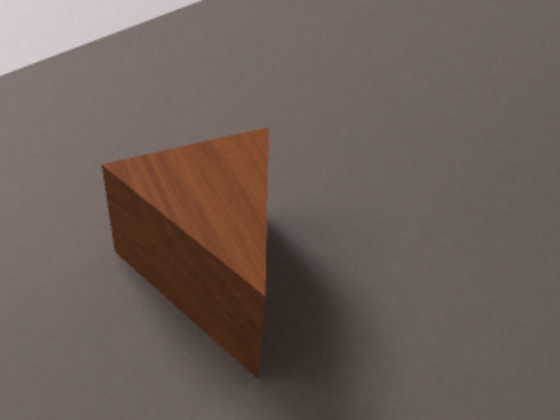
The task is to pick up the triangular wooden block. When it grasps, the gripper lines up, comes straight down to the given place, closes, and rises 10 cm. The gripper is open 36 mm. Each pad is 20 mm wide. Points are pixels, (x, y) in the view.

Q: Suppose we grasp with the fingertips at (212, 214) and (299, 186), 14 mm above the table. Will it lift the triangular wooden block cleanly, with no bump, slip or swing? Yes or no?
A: No
